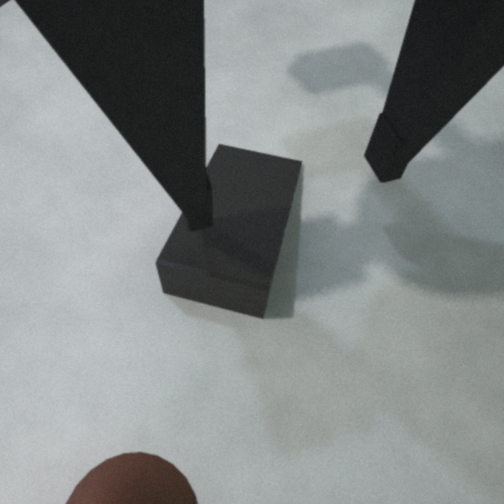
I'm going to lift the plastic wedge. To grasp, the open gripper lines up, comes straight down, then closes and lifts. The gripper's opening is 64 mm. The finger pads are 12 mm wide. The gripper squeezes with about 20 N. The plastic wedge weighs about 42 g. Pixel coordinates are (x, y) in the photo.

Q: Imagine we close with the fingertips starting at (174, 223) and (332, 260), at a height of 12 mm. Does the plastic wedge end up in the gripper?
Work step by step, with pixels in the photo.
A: Way in: clear.
The fingers overlap it by 8 mm from their tips.
Width at the pads: 40 mm
Once gripped, the pads press on it head-on.
Weight: about 42 g
Center of mass: (232, 232), 4 mm horizontally from the middle of where it's gripped
The pads can hold that.
Answer: Yes
